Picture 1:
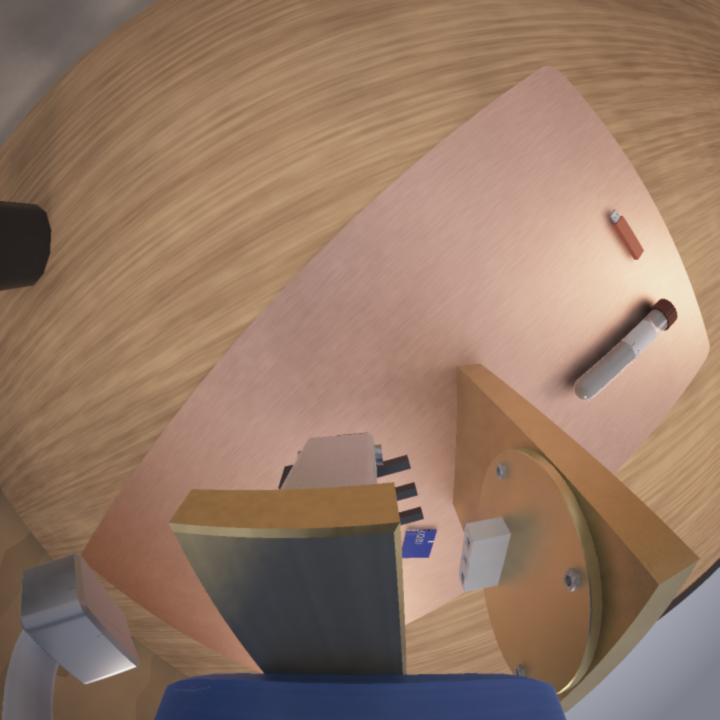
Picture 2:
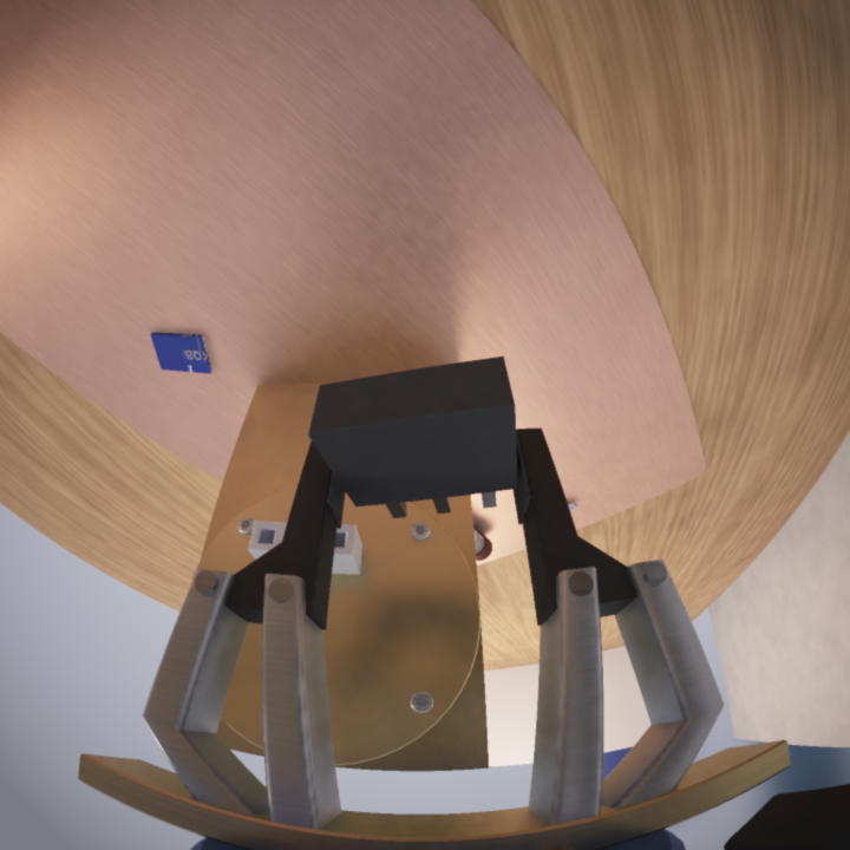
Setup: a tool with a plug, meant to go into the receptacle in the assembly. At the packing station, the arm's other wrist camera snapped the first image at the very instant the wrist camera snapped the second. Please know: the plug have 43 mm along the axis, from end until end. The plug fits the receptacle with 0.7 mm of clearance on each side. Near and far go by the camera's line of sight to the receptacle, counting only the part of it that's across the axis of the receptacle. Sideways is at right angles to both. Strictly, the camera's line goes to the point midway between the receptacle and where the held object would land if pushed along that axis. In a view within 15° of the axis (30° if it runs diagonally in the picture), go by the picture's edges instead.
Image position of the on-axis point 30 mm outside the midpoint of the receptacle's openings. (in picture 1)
(395, 569)

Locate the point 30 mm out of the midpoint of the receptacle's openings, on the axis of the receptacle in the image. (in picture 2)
(272, 486)

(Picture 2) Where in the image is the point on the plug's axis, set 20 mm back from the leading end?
(430, 464)

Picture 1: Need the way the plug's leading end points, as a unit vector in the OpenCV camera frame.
[0.96, -0.28, -0.04]

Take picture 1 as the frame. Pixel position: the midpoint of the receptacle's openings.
(464, 560)

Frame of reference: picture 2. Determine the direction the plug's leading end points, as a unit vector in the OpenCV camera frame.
[0.19, 0.64, 0.74]

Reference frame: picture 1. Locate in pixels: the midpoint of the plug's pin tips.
(416, 488)

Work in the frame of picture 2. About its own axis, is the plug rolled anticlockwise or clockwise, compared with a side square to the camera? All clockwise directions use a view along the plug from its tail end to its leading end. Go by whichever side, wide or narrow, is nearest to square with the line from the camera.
Clockwise

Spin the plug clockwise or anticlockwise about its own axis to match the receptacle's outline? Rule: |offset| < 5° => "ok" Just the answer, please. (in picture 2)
ok

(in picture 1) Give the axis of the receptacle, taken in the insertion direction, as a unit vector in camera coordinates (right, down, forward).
[1.00, -0.09, -0.01]

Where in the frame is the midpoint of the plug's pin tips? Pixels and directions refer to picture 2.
(444, 507)

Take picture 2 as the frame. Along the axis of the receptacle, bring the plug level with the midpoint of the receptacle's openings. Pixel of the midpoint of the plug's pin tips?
(441, 542)

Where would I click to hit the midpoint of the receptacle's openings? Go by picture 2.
(300, 537)

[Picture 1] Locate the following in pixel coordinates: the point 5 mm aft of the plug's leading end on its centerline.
(402, 492)

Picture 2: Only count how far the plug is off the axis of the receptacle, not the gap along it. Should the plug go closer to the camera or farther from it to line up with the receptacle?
Farther

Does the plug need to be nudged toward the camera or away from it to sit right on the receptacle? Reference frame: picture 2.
Away from it

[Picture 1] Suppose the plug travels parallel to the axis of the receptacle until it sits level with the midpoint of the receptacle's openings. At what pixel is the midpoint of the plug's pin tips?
(475, 480)
